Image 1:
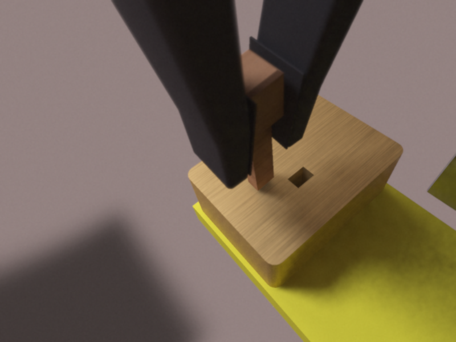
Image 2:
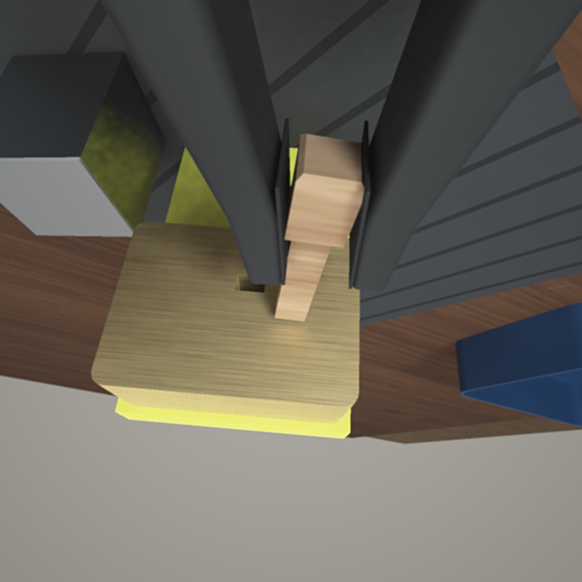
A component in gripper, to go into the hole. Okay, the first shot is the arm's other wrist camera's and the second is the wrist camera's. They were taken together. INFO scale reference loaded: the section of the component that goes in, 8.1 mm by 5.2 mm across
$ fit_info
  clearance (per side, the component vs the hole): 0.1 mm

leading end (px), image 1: (261, 179)
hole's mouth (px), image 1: (300, 177)
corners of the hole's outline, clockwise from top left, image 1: (287, 179), (303, 166), (314, 175), (298, 188)
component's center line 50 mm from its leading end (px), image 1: (248, 85)
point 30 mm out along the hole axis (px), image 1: (307, 120)
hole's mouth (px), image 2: (250, 283)
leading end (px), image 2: (290, 311)
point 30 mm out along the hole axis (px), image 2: (242, 221)
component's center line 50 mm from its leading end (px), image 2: (327, 176)
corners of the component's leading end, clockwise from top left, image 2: (276, 301), (305, 304), (304, 321), (274, 317)
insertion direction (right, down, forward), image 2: [-0.03, 0.45, 0.89]
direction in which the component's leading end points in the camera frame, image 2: [-0.13, 0.50, 0.85]
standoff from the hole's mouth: 1.7 mm
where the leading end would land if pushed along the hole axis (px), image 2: (290, 313)
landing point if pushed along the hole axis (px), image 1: (261, 182)
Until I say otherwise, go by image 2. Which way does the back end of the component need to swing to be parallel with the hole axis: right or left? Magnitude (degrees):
left, 6°
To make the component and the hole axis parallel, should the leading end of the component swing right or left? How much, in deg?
right, 6°
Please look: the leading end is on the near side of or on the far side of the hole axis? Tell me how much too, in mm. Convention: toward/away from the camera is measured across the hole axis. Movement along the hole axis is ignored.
near side, 10.1 mm
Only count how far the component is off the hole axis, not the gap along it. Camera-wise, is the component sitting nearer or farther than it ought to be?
nearer
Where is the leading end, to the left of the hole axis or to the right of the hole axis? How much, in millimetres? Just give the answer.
right, 10.7 mm
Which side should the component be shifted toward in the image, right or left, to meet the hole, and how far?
Left, 10.7 mm
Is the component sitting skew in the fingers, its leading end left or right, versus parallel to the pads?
left
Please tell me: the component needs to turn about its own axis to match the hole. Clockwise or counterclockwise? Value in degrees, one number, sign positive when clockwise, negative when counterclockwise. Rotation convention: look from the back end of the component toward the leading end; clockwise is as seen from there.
0
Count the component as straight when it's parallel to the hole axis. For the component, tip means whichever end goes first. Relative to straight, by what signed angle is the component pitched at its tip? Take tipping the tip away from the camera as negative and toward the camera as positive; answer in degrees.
+4°
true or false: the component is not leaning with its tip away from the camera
true
